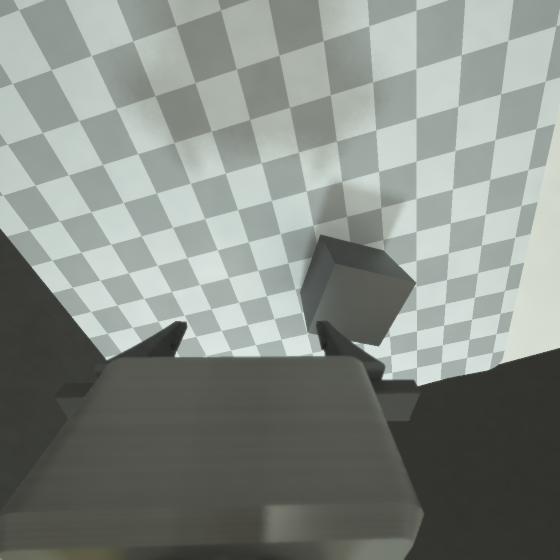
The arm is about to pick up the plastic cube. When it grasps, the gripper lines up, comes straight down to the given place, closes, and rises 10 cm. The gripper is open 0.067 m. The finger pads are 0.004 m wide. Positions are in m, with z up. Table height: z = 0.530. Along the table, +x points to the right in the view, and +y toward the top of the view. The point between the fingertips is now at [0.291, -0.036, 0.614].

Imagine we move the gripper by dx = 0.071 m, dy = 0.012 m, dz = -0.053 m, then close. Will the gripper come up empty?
No

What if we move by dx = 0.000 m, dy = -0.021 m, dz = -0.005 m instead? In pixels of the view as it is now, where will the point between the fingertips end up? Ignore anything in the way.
[254, 346]

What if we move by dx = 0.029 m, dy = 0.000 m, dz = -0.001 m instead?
[307, 321]

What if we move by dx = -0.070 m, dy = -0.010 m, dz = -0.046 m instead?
[155, 294]

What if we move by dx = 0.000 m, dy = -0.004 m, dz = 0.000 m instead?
[252, 329]
